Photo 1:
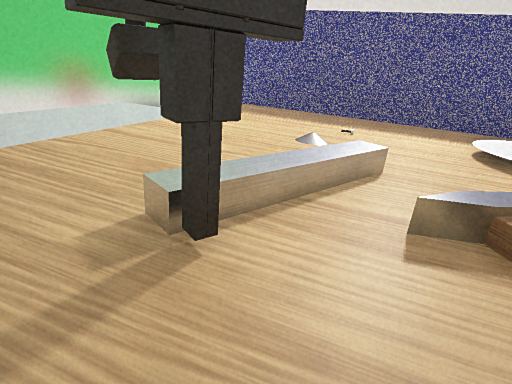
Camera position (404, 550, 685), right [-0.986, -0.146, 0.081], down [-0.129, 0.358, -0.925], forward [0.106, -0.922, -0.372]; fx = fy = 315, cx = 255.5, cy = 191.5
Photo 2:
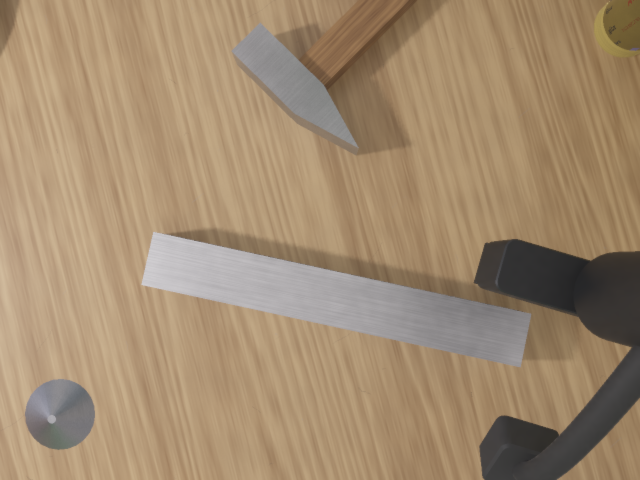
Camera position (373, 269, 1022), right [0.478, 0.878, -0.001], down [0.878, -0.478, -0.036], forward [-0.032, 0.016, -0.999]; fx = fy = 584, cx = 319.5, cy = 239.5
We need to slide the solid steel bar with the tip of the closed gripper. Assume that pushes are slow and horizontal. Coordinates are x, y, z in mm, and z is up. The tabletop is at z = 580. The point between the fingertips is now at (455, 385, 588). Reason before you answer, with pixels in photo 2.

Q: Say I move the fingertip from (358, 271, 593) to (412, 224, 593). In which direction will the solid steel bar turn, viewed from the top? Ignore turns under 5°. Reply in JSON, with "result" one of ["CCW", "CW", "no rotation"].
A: Center of mass: (335, 297)
Path: (313, 241) to (292, 337)
Looking along the push, its line passes 25 mm right of the center of mass.
Pushing on the right turns it counterclockwise.
Answer: {"result": "CCW"}
